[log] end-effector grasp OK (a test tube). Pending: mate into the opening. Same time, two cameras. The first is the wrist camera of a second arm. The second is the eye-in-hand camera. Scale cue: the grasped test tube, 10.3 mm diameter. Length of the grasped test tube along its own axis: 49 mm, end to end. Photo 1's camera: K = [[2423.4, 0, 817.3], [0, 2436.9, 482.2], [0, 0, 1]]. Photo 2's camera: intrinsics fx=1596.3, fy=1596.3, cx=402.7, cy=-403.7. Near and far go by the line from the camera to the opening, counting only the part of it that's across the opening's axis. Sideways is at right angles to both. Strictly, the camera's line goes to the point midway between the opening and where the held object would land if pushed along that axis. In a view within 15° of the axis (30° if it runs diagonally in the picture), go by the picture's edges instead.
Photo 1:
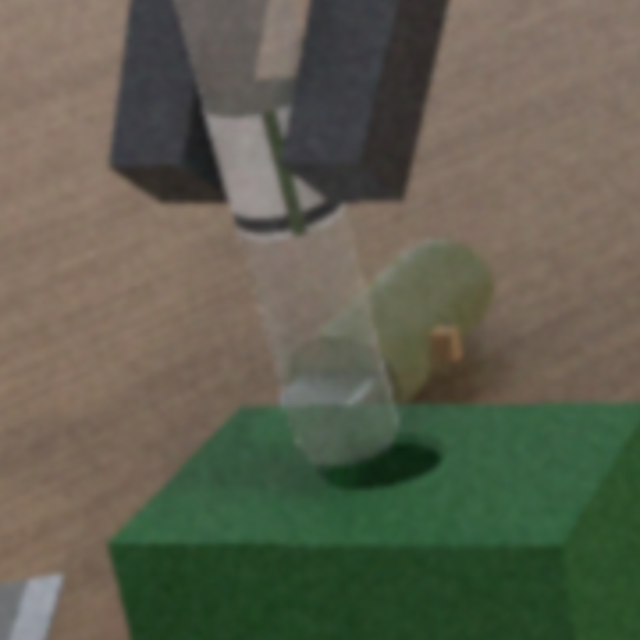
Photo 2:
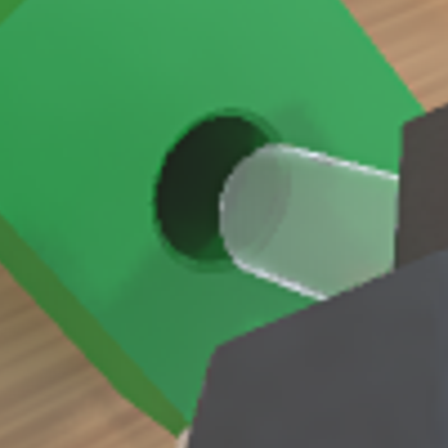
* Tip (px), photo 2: [265, 206]
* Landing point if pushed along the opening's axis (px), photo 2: [250, 199]
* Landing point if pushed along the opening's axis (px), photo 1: [354, 465]
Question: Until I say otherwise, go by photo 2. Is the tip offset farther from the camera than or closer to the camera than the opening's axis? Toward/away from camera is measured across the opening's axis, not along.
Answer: Farther
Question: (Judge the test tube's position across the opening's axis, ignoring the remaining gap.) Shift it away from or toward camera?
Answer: Toward
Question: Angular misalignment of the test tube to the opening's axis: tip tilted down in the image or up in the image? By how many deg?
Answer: Down, 3.2°
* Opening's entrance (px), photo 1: [382, 460]
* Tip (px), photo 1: [349, 442]
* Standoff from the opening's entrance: 2.6 mm
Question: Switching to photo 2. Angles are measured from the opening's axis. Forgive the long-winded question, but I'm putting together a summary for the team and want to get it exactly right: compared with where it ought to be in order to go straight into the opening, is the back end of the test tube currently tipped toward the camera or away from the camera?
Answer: Away
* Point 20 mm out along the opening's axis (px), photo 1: [347, 276]
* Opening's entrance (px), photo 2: [223, 190]
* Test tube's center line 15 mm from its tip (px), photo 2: [376, 243]
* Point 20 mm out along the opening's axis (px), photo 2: [353, 249]
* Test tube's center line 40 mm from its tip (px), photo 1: [251, 66]
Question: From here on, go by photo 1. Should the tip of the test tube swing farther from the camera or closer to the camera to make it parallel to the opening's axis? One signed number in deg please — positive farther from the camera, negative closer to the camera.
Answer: -3.0
